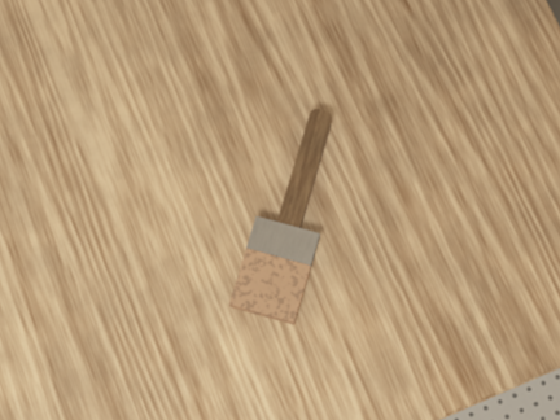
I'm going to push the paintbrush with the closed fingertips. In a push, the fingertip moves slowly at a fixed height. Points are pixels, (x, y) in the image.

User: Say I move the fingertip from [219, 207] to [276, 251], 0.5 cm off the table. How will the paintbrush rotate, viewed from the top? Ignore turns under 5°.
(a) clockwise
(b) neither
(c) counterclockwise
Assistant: c
